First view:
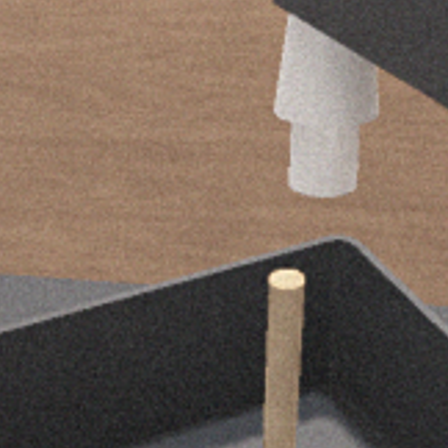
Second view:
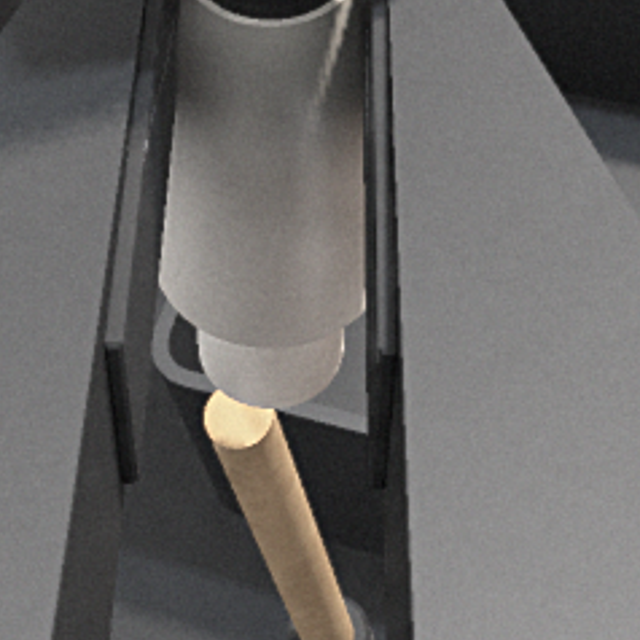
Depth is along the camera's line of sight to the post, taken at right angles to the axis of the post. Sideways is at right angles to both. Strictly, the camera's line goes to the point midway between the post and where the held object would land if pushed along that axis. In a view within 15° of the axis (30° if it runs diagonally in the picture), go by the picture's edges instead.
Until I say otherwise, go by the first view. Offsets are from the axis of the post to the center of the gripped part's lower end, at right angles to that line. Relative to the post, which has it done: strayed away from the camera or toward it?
away

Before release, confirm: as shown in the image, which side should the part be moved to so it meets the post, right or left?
Left

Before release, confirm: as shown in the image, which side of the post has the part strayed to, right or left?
Right

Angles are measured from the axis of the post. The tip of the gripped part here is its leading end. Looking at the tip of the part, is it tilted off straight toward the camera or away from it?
Toward
